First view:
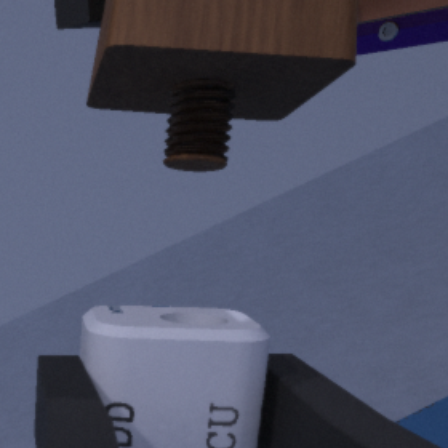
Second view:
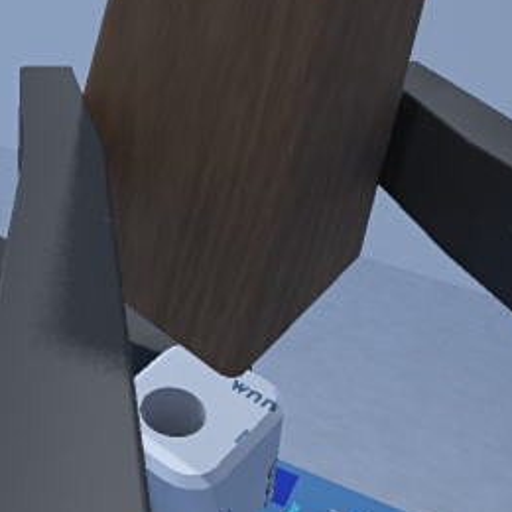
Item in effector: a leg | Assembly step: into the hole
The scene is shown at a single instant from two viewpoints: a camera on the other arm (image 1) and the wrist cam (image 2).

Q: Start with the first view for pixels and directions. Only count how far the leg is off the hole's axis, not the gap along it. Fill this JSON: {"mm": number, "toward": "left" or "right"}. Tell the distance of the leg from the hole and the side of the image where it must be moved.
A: {"mm": 2.1, "toward": "right"}

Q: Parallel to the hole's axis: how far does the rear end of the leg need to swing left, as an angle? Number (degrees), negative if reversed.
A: 1

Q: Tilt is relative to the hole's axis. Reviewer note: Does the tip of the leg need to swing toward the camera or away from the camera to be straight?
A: The tip needs to swing 11° away from the camera.

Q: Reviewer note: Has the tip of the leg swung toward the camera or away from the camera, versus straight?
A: The tip has swung 11° toward the camera.
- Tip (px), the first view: x=194, y=165
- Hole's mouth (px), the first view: x=193, y=318
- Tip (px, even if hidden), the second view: x=189, y=295
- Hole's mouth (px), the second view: x=173, y=411
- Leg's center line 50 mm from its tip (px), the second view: x=255, y=34
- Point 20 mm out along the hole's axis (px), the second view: x=177, y=320
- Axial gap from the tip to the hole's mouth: 24.1 mm
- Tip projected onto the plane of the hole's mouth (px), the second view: x=182, y=406
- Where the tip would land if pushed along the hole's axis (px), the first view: x=180, y=317

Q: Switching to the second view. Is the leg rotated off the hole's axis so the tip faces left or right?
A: Left

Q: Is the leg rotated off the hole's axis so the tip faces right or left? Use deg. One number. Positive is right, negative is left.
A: -7
